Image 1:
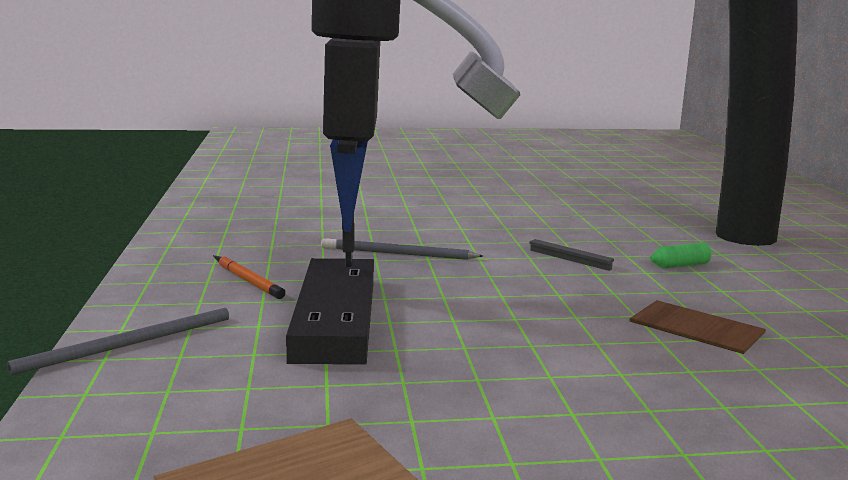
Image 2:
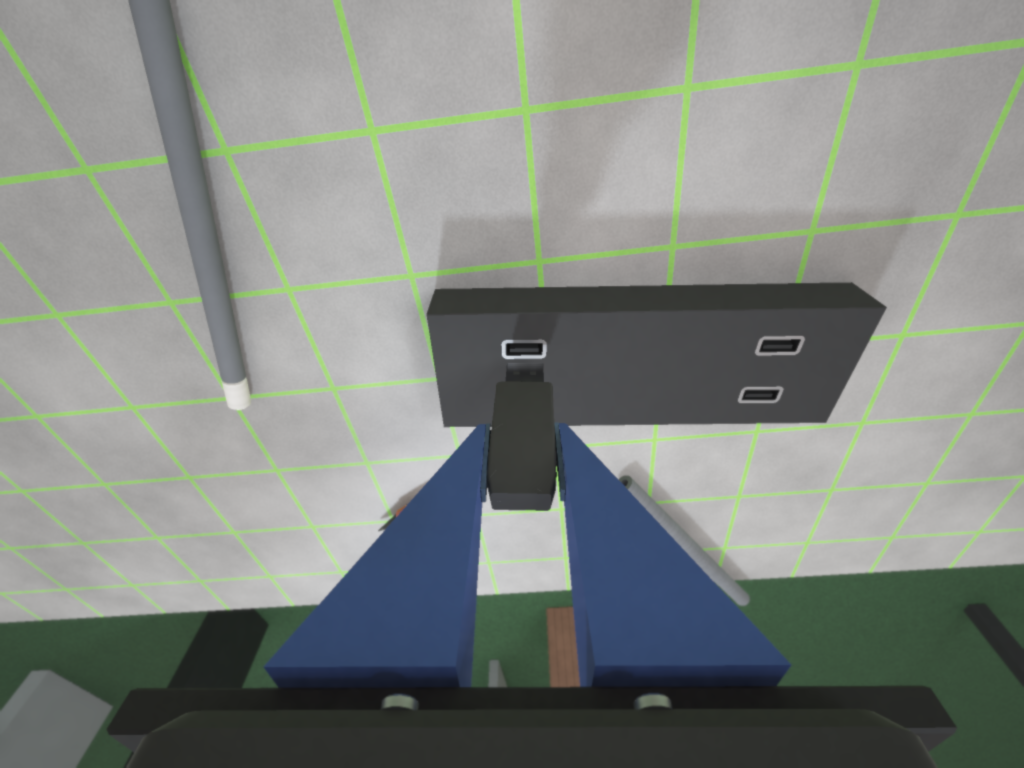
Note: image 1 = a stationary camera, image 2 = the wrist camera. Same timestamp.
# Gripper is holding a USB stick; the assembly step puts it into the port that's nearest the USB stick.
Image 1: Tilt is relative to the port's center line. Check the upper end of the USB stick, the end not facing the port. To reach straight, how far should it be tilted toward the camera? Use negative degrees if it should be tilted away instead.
2°

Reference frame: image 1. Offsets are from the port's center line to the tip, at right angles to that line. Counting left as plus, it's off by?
4 mm
